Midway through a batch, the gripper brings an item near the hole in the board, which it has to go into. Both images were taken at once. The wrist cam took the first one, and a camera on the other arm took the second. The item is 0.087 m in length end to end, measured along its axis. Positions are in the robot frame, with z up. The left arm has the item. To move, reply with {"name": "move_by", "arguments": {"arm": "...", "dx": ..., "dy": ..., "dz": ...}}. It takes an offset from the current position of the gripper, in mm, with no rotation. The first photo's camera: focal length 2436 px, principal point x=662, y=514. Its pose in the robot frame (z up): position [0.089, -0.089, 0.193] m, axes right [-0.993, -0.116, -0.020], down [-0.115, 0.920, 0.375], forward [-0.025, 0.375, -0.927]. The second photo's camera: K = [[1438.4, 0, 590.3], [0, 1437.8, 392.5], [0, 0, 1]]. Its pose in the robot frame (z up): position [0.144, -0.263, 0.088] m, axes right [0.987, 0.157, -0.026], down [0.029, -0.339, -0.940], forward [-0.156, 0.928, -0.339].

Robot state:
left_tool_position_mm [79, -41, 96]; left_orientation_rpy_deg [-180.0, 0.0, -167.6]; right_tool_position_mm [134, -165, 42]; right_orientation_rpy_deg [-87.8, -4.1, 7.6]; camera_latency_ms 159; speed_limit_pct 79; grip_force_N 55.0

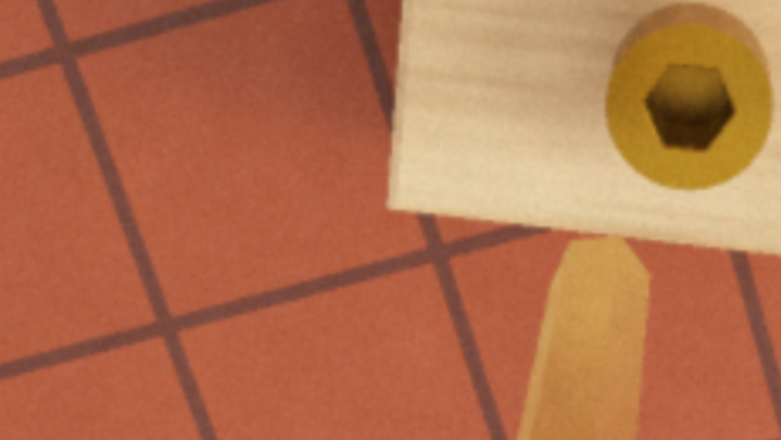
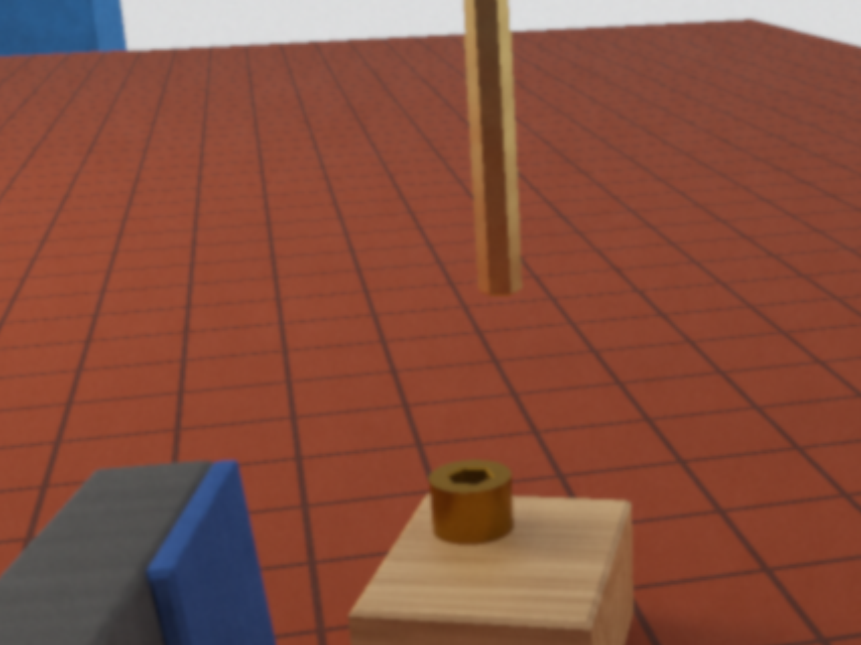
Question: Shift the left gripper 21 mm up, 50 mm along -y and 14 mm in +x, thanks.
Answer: {"name": "move_by", "arguments": {"arm": "left", "dx": 14, "dy": -50, "dz": 21}}
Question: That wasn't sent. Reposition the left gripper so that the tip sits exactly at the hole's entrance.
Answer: {"name": "move_by", "arguments": {"arm": "left", "dx": -5, "dy": -6, "dz": -31}}
